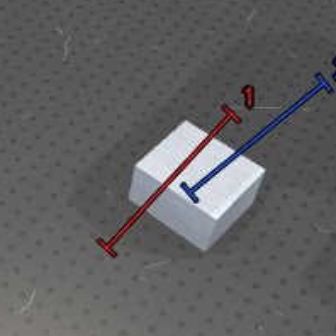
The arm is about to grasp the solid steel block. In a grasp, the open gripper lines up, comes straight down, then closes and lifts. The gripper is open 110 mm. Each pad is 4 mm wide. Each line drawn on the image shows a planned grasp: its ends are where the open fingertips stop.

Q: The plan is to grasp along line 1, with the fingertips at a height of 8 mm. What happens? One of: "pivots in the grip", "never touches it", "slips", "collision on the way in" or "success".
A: success
